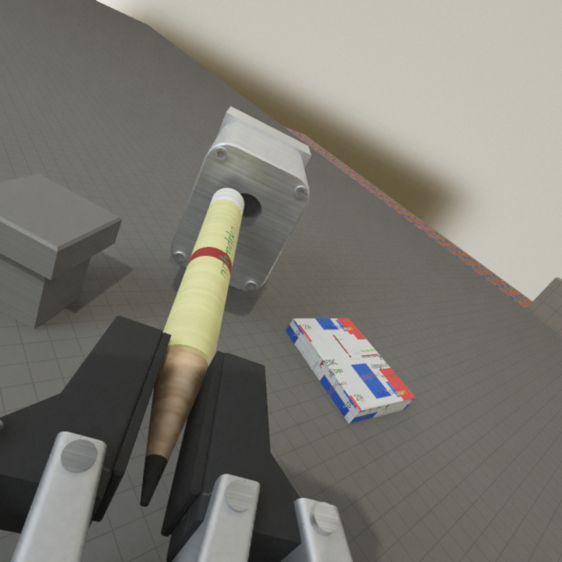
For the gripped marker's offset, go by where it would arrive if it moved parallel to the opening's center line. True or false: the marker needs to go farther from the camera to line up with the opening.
True
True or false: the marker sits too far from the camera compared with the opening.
False
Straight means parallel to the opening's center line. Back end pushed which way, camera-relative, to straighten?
Toward the camera.
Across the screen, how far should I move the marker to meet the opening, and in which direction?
7 mm to the right
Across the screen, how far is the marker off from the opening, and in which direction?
7 mm to the left
